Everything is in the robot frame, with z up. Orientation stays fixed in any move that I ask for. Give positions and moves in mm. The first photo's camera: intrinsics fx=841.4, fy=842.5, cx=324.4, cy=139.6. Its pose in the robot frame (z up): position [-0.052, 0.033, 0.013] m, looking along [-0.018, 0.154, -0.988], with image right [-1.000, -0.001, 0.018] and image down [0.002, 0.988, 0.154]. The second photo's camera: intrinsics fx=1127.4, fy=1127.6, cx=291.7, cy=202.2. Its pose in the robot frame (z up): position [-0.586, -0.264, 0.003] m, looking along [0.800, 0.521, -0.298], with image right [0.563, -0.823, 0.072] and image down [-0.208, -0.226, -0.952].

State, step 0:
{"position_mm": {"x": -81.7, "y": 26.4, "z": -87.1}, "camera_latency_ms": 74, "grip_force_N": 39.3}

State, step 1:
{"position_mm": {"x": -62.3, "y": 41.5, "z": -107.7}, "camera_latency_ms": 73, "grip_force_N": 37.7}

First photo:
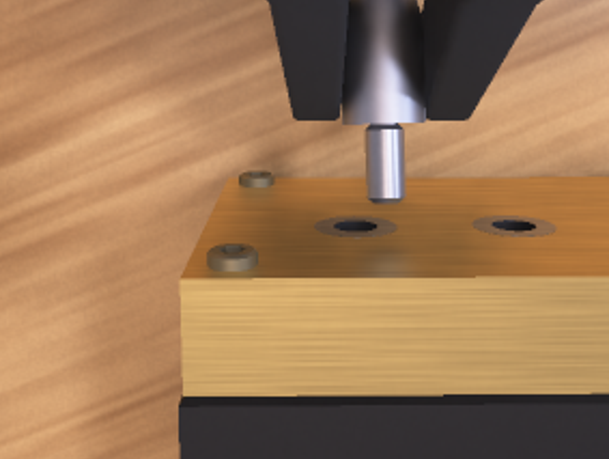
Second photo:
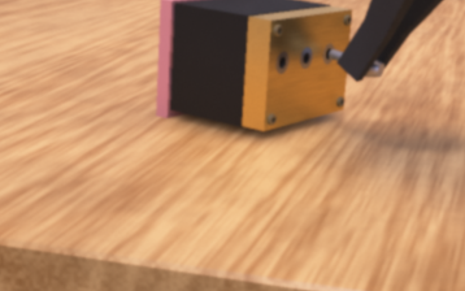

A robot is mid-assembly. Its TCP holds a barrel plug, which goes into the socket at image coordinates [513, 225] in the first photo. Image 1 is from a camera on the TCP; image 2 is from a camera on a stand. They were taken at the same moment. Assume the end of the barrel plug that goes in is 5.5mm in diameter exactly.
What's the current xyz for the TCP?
{"x": -62.3, "y": 41.5, "z": -107.7}
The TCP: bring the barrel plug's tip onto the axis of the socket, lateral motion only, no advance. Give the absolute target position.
{"x": -80.5, "y": 41.5, "z": -109.0}
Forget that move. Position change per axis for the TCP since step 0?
{"x": 19.4, "y": 15.1, "z": -20.6}
